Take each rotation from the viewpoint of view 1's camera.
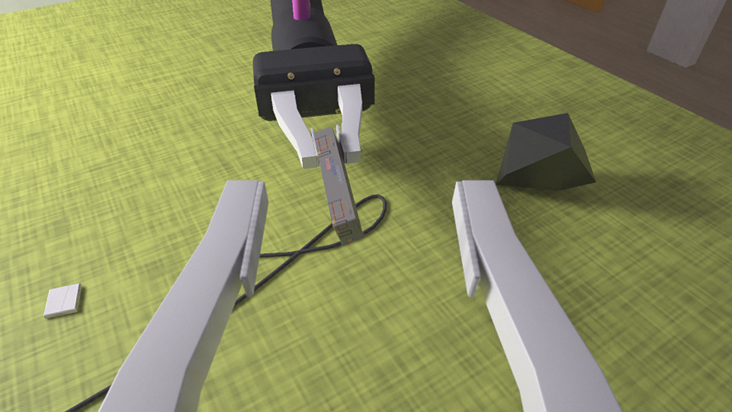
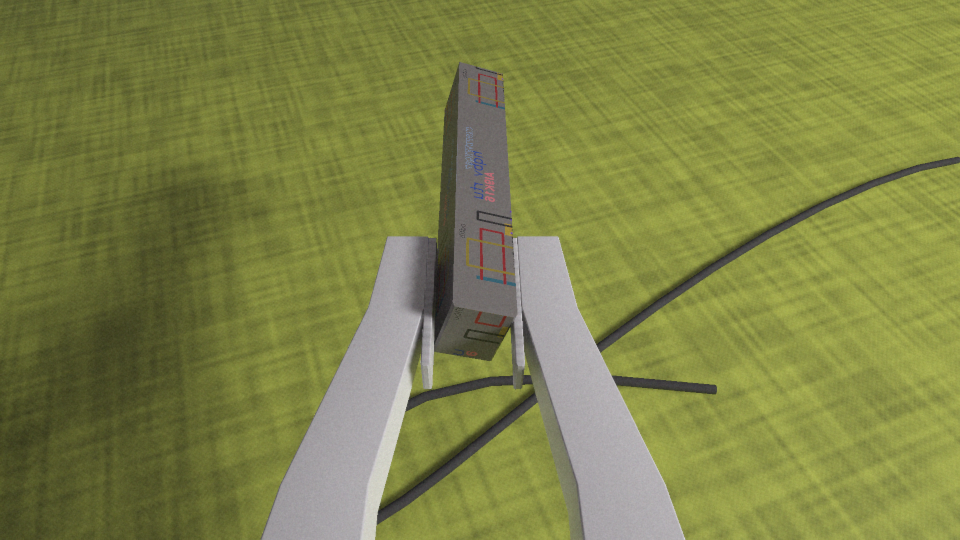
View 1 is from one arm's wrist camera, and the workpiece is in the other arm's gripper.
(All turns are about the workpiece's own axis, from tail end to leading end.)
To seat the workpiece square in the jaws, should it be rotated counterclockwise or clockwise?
clockwise
